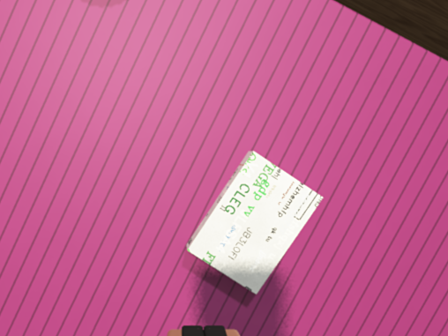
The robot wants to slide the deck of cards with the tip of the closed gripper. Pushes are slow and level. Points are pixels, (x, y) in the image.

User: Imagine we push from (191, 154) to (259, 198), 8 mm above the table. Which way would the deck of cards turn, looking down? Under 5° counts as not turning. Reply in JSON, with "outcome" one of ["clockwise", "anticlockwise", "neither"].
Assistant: {"outcome": "clockwise"}
